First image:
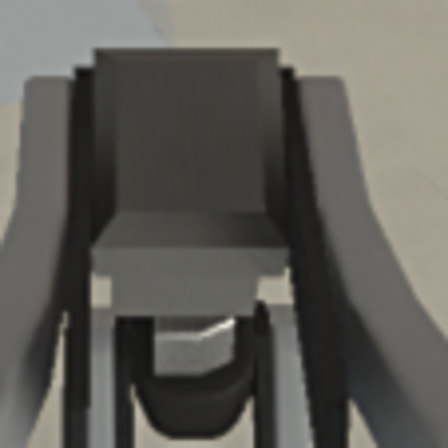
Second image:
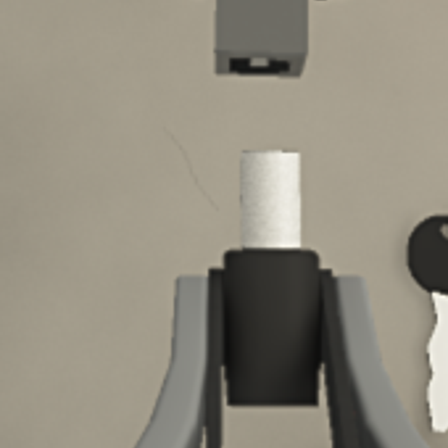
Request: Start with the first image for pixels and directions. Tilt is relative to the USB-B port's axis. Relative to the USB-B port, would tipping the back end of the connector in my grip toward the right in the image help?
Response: No
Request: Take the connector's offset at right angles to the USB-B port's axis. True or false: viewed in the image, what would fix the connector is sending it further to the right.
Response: False
